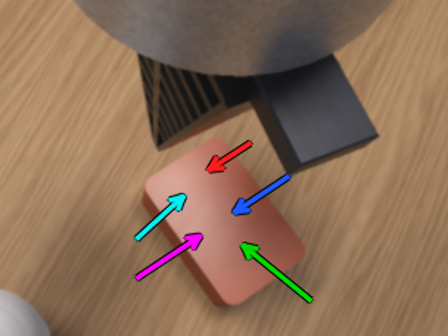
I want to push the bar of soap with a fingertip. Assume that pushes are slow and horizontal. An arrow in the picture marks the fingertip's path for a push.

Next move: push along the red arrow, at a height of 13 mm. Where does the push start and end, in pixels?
From [249, 143] to [209, 169]

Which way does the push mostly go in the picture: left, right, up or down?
left

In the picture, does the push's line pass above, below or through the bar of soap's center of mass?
Above it

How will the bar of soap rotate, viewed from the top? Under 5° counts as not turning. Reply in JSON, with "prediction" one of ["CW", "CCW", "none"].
{"prediction": "CCW"}
